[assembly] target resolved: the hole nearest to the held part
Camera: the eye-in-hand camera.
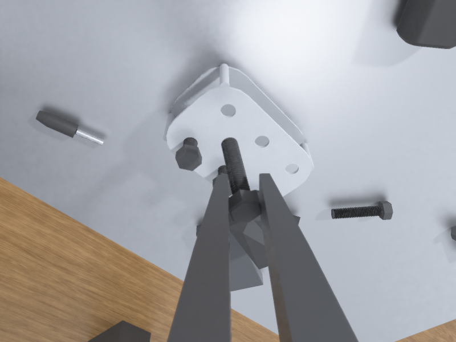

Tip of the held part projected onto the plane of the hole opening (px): (228, 111)
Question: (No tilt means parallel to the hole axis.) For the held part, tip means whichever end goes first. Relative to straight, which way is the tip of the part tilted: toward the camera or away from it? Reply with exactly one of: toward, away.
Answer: toward
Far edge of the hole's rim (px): (228, 117)
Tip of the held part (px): (229, 143)
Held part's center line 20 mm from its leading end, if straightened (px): (230, 170)
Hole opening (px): (228, 111)
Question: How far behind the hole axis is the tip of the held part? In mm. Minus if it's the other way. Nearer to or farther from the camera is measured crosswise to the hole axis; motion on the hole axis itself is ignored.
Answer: 0.0
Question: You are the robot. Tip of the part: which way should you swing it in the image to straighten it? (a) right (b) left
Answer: a
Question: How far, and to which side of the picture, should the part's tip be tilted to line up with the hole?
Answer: 8° to the right
